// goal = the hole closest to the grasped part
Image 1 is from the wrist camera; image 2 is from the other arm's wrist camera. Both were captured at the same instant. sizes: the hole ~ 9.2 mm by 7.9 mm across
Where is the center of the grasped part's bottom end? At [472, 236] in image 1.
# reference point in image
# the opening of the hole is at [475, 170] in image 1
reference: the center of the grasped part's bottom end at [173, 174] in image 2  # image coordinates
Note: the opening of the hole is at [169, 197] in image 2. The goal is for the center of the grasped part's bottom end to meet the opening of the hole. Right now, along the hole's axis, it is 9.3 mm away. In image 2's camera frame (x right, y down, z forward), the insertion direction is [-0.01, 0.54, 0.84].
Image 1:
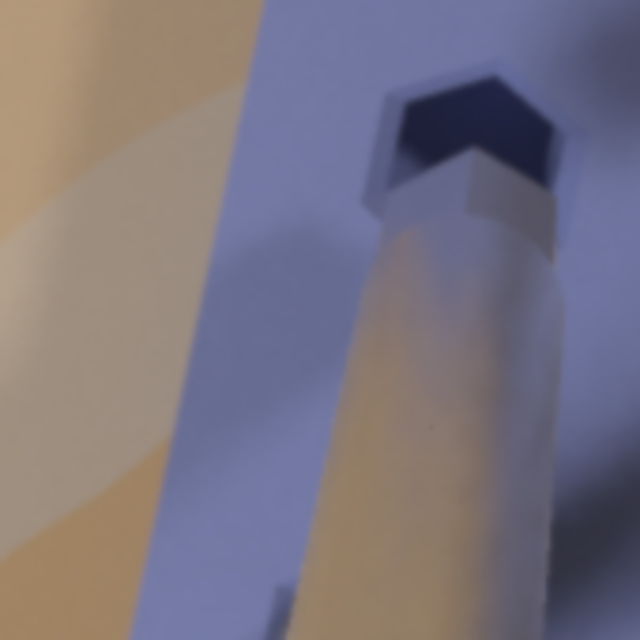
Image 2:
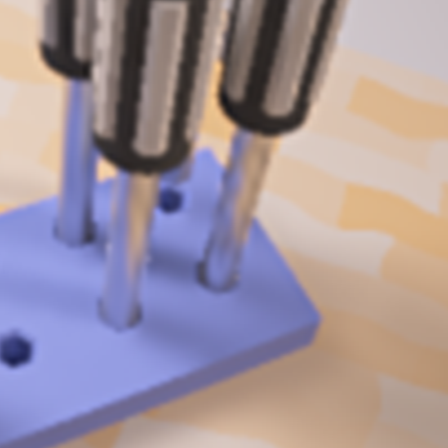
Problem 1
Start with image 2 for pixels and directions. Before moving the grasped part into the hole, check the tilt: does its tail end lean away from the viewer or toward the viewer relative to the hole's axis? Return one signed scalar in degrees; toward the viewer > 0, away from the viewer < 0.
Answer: -1.6
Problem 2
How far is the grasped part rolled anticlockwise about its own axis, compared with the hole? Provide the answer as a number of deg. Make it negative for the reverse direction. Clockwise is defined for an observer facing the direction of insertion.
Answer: 11.0
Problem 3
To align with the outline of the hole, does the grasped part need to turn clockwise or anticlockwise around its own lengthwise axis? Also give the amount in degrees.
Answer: clockwise, 11.0 deg
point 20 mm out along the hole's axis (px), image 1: [465, 320]
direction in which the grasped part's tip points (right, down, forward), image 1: [0.02, -0.23, 0.97]
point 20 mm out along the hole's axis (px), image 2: [178, 144]
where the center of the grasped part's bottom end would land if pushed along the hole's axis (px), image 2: [169, 198]
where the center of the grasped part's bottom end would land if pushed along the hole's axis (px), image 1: [477, 170]
